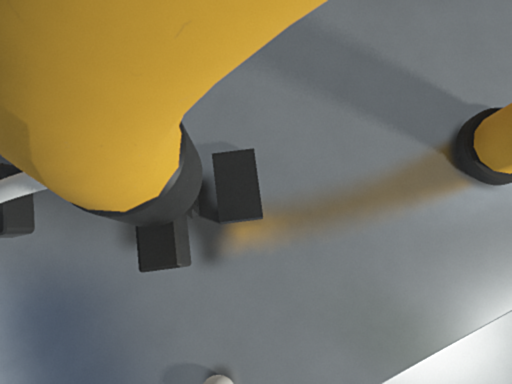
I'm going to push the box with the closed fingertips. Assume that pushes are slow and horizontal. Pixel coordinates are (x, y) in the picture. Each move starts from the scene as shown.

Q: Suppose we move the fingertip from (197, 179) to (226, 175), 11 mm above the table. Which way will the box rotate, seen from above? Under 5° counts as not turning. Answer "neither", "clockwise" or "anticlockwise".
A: clockwise

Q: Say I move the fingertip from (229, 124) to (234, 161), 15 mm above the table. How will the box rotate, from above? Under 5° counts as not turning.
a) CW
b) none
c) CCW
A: b

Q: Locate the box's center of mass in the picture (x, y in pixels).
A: (237, 186)

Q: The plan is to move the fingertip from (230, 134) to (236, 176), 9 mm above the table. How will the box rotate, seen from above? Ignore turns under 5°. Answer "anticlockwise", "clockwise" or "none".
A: none

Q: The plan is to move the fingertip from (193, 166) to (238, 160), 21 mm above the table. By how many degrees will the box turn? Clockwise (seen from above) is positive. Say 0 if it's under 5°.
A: 38

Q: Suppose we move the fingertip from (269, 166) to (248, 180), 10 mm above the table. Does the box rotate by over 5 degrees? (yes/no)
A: no
